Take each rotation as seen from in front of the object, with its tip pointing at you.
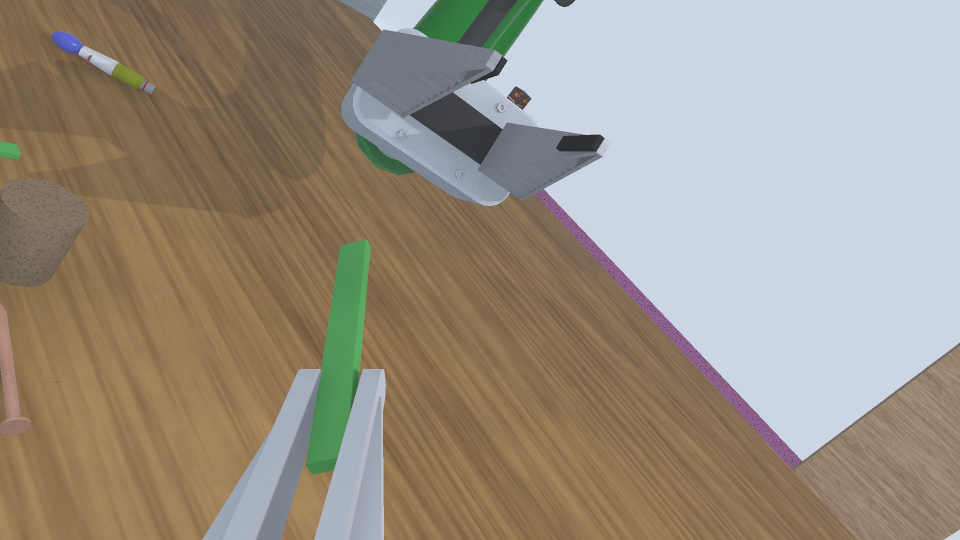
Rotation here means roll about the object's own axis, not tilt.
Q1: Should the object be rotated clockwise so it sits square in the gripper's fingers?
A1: No
